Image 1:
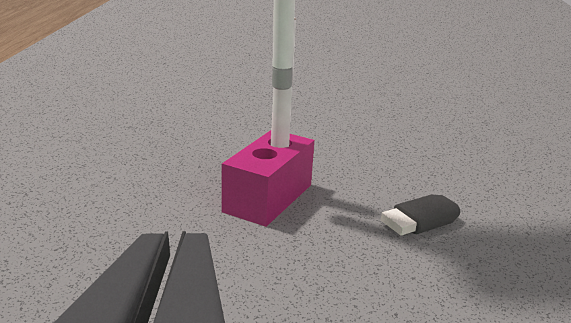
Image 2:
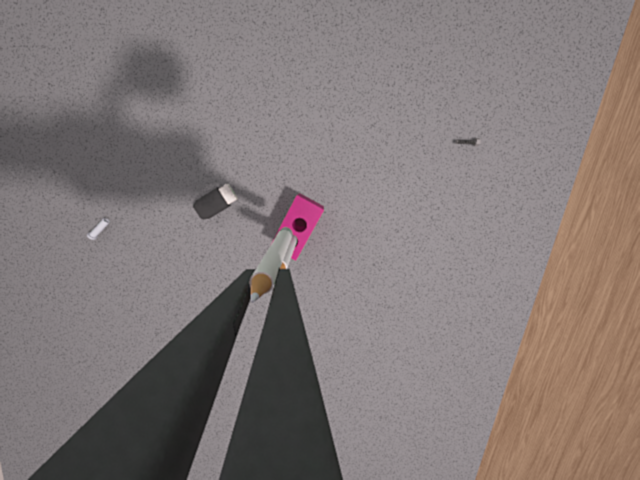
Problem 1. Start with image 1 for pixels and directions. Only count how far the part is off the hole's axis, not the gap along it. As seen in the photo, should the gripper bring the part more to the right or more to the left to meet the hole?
It should bring it more to the left.
